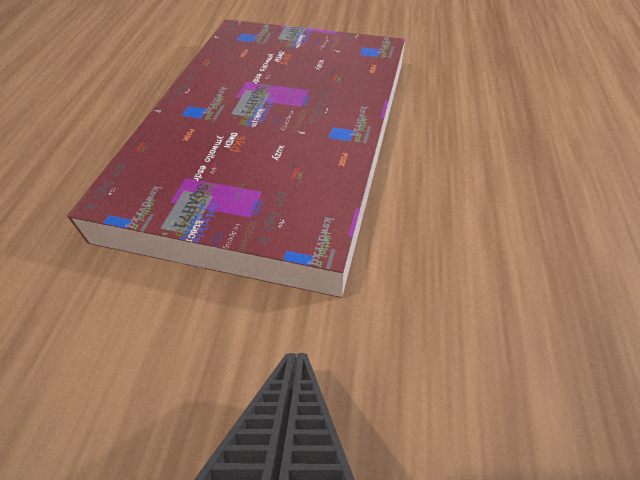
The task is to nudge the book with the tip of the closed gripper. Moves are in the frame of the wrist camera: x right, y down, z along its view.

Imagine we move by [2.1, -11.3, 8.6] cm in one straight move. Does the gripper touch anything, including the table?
Yes.

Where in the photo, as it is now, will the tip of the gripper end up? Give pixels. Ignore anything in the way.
[344, 116]

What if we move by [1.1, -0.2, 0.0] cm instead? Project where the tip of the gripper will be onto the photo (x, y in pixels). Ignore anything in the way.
[328, 369]

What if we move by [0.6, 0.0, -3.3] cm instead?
[314, 414]

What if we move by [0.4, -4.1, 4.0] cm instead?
[310, 250]

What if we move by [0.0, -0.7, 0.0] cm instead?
[296, 353]
